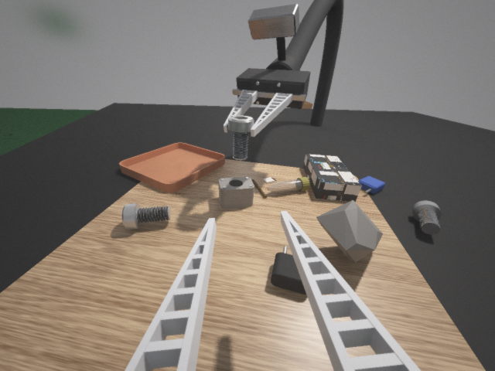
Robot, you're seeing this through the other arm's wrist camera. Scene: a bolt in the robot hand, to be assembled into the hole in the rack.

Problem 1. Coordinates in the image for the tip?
(240, 157)
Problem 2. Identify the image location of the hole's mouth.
(236, 183)
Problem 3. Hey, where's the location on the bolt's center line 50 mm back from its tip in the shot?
(241, 118)
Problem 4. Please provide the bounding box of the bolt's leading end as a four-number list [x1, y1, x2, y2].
[233, 154, 246, 160]
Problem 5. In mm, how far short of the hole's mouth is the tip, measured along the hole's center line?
45 mm
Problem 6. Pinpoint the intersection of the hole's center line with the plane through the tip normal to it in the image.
(237, 154)
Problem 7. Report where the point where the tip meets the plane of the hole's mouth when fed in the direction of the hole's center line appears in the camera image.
(238, 186)
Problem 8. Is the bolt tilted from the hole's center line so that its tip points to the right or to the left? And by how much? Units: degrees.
Right, 1 degree
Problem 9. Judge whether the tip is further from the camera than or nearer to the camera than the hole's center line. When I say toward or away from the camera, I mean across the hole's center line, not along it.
Nearer
